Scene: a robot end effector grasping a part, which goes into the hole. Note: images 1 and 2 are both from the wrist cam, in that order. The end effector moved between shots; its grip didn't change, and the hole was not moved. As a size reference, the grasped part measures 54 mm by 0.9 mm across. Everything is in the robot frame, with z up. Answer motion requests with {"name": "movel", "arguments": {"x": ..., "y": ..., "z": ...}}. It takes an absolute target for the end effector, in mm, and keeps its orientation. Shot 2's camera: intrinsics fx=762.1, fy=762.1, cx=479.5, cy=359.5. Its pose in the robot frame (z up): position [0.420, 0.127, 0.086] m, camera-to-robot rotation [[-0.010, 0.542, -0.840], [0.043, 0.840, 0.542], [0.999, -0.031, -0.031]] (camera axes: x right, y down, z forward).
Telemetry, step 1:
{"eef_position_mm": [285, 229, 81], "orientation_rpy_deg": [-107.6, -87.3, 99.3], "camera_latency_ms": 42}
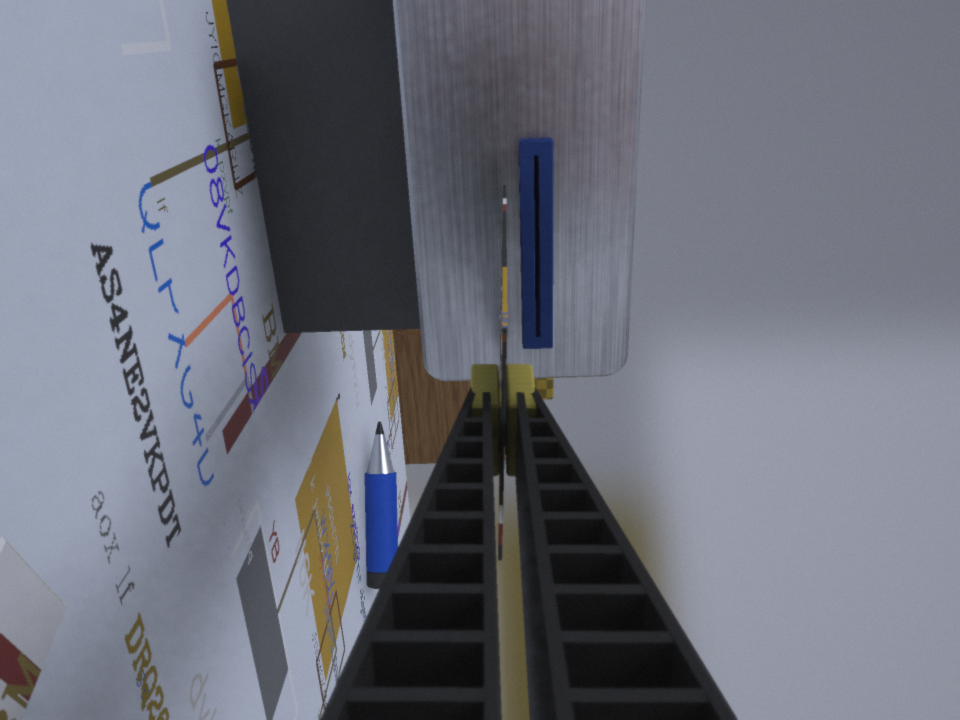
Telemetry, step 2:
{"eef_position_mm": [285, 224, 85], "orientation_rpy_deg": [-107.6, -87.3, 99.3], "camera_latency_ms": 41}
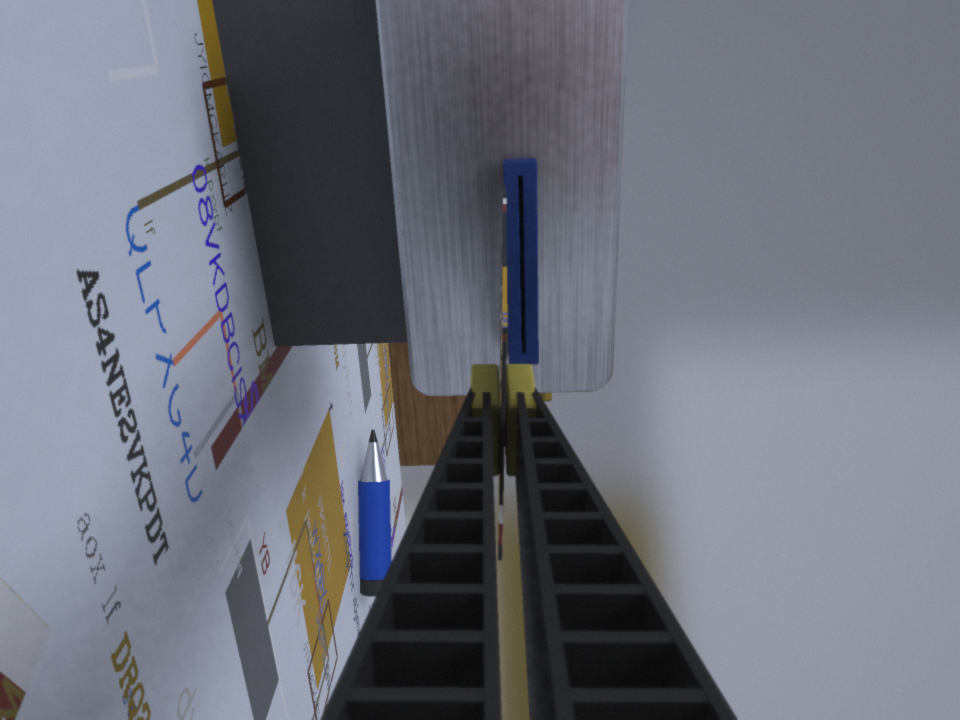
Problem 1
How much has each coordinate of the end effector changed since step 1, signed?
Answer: [0, -5, 4]
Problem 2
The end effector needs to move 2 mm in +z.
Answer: {"name": "movel", "arguments": {"x": 285, "y": 224, "z": 87}}
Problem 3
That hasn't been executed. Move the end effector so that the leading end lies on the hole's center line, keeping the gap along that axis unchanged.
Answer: {"name": "movel", "arguments": {"x": 285, "y": 223, "z": 91}}
